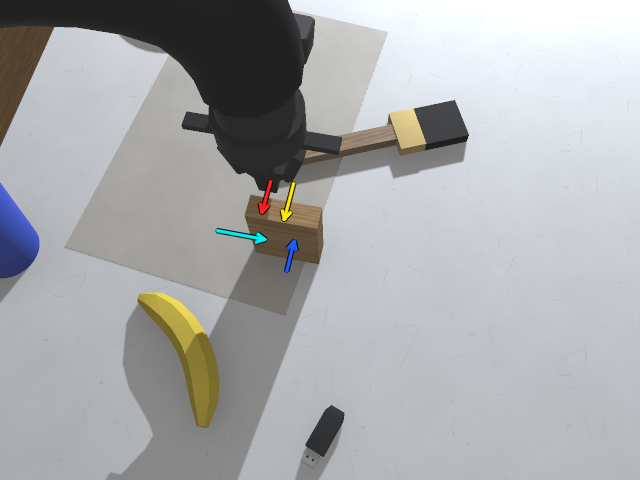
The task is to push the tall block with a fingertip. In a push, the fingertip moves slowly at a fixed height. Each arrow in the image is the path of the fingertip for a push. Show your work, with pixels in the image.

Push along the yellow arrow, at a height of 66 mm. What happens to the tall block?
Center of mass: (286, 231)
Path: (293, 183) to (284, 219)
The push is 66 mm up, and the edge of the base is 10 mm past the center of mass.
Tipping takes table friction over about 0.2, and most tables have more.
Answer: It starts to tip over.
